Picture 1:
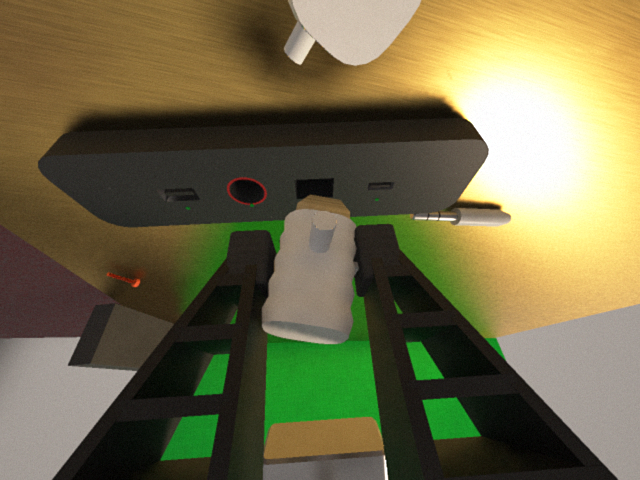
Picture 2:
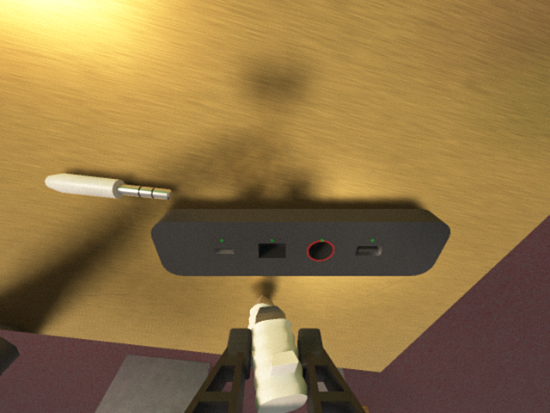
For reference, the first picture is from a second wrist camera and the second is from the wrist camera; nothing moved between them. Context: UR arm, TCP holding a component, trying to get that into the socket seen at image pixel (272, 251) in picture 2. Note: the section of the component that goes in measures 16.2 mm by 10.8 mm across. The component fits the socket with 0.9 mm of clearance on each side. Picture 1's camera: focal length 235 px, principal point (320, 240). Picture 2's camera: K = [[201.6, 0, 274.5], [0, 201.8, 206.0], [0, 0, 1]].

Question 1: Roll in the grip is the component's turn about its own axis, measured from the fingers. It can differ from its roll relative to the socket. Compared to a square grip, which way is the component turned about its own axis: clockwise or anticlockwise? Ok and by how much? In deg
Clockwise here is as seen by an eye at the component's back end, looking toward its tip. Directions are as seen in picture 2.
clockwise, 7.1°
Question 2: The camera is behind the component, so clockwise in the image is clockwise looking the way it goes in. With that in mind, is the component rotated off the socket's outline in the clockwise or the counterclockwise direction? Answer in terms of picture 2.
It's rotated off in the clockwise direction.
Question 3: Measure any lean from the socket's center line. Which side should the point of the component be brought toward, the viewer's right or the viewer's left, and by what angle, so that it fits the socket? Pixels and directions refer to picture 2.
The viewer's right, 10.2°
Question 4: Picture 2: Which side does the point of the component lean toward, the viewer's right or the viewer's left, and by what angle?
The viewer's left, 10.2°
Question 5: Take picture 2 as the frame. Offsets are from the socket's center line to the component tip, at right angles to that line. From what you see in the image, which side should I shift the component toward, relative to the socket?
The right
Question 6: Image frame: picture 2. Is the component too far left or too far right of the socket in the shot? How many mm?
Left, 1.8 mm
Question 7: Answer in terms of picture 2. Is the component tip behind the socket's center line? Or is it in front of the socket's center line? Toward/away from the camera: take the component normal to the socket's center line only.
behind
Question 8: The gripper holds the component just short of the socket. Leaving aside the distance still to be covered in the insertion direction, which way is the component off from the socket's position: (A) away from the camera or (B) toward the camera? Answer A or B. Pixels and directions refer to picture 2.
A
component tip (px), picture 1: (323, 204)
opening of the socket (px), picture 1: (314, 189)
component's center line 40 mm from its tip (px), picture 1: (305, 326)
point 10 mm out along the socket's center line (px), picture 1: (315, 205)
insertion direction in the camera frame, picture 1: [-0.06, -0.84, 0.54]
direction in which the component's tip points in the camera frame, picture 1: [0.12, -0.83, 0.55]
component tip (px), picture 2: (267, 309)
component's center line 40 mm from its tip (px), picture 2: (281, 399)
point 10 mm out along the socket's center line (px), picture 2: (272, 262)
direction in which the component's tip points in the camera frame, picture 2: [-0.18, -0.50, 0.85]
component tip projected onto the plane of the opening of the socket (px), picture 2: (269, 273)
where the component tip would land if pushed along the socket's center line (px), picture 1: (319, 151)
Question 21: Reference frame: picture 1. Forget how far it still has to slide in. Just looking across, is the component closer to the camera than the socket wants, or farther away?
closer
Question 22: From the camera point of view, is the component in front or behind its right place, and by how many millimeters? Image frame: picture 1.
In front, 20.3 mm
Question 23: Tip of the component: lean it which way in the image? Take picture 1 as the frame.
Left
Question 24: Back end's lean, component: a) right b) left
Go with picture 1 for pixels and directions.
b
